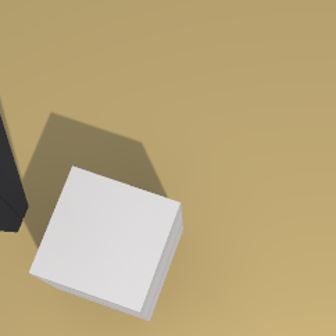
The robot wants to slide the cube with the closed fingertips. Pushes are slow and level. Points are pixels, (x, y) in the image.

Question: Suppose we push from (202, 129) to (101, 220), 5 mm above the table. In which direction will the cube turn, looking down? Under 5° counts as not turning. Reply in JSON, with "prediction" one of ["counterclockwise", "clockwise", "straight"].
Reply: {"prediction": "counterclockwise"}
